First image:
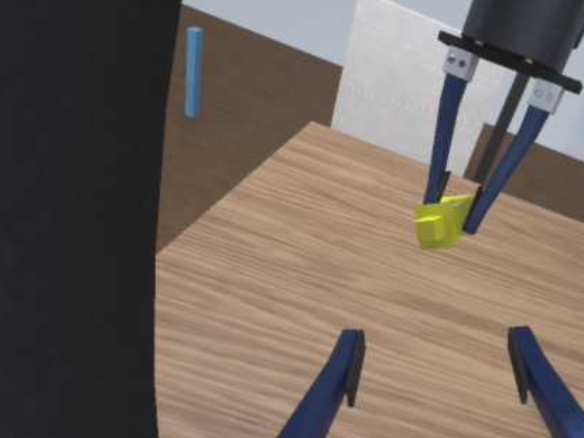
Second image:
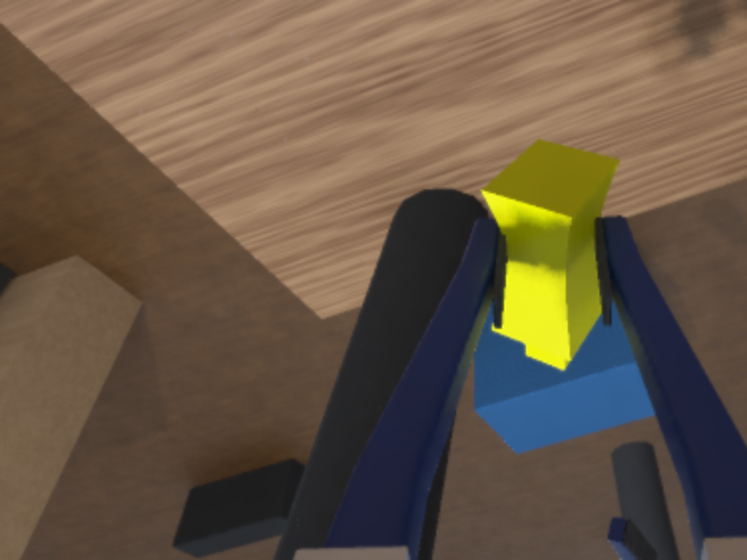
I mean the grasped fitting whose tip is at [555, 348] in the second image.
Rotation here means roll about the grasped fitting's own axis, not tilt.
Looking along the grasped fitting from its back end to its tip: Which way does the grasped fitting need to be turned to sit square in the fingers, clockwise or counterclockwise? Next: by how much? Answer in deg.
counterclockwise, 29°

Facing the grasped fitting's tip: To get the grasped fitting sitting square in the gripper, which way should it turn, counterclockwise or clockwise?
clockwise

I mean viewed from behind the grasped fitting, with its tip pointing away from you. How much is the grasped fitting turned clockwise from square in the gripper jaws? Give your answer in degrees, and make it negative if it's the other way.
+29

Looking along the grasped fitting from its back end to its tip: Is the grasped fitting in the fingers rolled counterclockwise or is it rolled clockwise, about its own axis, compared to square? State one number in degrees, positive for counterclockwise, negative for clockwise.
-29
